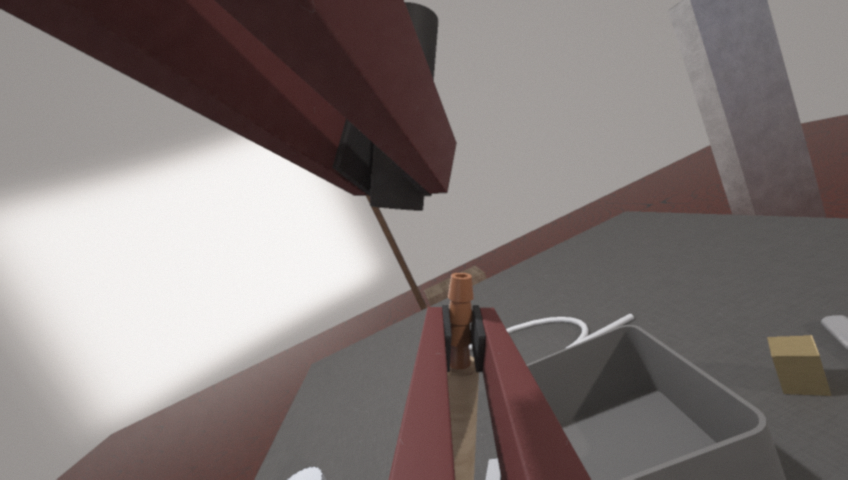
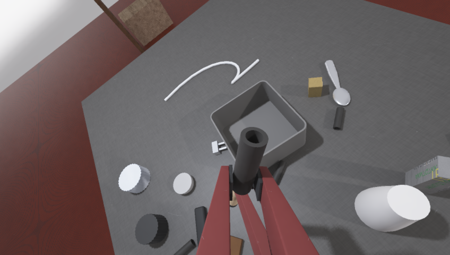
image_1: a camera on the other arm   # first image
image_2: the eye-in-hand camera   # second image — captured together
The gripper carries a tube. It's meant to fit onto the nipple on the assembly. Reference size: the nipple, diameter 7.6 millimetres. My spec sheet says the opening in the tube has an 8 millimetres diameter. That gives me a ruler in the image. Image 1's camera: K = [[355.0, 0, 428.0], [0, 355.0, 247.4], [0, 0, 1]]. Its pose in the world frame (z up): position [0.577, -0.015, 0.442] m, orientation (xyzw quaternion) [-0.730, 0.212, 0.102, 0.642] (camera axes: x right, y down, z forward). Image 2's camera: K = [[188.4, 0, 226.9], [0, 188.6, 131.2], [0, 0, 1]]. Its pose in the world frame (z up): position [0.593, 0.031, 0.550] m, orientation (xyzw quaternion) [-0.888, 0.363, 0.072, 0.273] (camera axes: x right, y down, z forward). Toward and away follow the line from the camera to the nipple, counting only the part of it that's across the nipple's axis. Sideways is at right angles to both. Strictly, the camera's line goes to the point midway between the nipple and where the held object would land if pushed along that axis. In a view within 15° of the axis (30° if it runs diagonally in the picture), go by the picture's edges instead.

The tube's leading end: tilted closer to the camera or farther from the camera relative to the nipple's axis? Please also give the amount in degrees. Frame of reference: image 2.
9 degrees closer
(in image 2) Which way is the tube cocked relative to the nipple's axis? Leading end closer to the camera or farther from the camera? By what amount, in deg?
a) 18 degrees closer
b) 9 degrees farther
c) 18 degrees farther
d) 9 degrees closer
d
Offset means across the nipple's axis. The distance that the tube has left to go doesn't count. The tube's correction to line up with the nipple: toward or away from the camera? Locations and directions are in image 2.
Away
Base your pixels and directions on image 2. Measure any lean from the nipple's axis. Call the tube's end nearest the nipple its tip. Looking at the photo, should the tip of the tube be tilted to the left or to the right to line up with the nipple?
To the left.
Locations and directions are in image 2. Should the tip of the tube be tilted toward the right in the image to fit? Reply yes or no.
no
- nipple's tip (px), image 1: (461, 275)
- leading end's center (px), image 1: (396, 208)
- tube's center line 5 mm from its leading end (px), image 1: (398, 187)
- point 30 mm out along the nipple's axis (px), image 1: (465, 169)
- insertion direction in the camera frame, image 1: [-0.01, 0.97, 0.23]
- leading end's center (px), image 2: (241, 185)
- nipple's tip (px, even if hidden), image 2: (245, 166)
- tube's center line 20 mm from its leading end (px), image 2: (246, 165)
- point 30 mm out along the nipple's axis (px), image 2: (253, 145)
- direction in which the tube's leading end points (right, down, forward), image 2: [-0.09, 0.71, 0.70]
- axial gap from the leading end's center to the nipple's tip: 21.3 mm
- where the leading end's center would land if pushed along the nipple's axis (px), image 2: (236, 196)
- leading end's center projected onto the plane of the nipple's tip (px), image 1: (397, 296)
